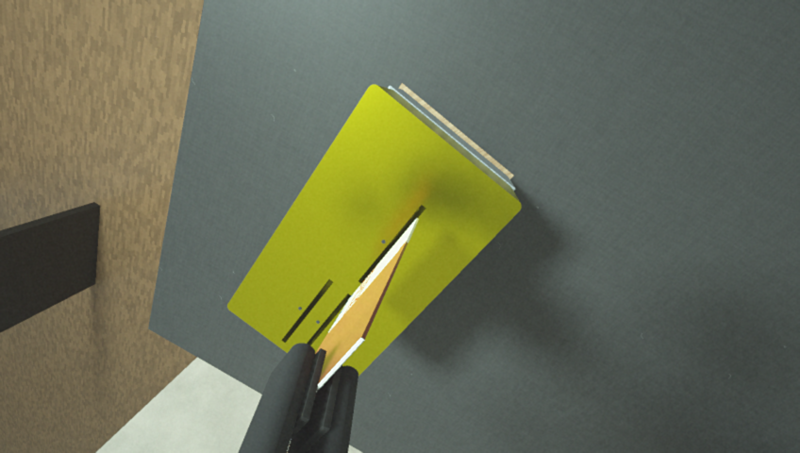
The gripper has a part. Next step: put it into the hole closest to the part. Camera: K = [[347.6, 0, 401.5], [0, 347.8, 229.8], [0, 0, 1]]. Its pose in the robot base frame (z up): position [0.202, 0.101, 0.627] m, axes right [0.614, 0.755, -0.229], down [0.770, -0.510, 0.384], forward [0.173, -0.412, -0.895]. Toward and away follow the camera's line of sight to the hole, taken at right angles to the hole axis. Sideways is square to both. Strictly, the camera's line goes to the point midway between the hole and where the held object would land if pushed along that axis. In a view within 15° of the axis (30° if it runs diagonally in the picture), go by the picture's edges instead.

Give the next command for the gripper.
It's lined up and straight, so slide it straight in.

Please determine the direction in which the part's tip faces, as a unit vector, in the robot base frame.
[0.02, -0.09, -1.00]

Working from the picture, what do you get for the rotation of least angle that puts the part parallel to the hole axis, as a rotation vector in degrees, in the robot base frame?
[0, 0, 0]

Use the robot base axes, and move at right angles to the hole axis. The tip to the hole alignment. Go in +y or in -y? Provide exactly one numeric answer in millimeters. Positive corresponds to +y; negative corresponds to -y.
0

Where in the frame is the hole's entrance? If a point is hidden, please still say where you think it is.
(390, 246)

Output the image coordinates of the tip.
(382, 260)

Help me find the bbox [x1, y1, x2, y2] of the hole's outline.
[357, 204, 426, 284]

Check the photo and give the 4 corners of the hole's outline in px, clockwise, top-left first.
(421, 204), (426, 208), (362, 284), (357, 281)

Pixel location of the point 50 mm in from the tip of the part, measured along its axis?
(347, 321)

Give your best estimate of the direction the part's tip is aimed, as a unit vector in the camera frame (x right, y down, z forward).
[0.18, -0.32, 0.93]

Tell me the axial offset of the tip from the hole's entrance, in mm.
19 mm

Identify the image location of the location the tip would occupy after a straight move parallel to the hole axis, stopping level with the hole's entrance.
(390, 246)

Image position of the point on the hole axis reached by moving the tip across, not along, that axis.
(381, 261)
